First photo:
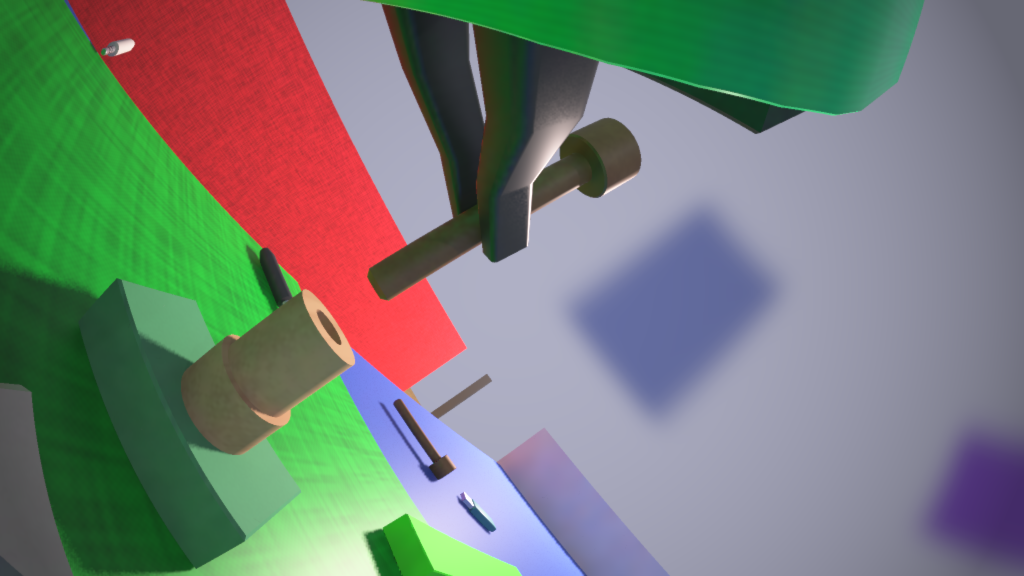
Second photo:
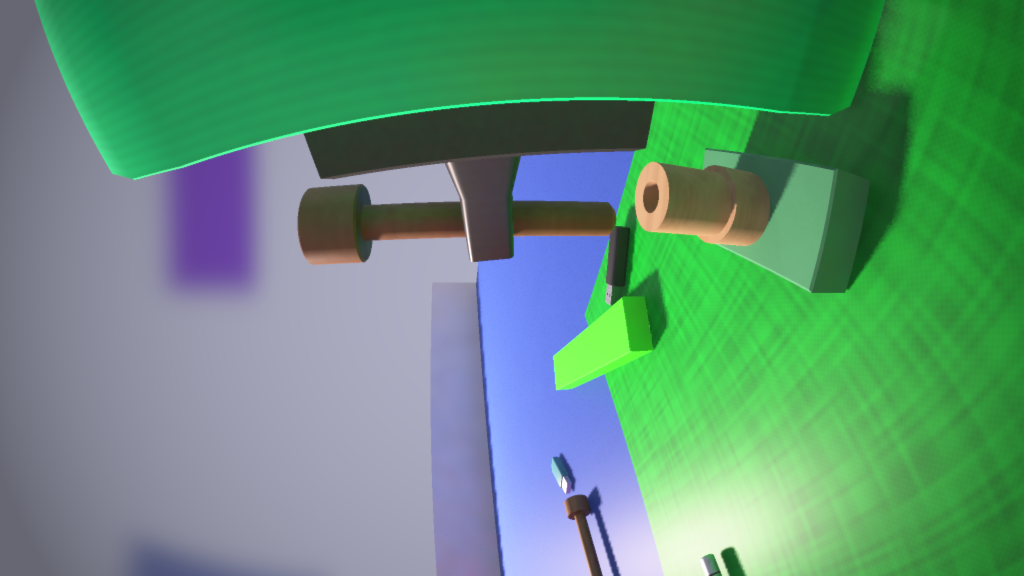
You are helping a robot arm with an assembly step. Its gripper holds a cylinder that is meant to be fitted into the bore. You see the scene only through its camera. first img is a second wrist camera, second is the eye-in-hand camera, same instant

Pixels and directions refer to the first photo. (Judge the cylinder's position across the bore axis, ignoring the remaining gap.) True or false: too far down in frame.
False
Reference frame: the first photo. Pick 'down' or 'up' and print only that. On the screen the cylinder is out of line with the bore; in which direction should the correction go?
down
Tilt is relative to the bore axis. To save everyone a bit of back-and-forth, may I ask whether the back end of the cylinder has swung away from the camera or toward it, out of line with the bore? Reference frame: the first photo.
Away
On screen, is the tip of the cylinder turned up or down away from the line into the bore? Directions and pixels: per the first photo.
up
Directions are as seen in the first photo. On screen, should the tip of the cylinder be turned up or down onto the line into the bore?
down
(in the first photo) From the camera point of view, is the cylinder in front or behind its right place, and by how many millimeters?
Behind, 6.9 mm
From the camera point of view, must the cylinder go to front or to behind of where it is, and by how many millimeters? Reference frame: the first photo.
To front, 6.9 mm
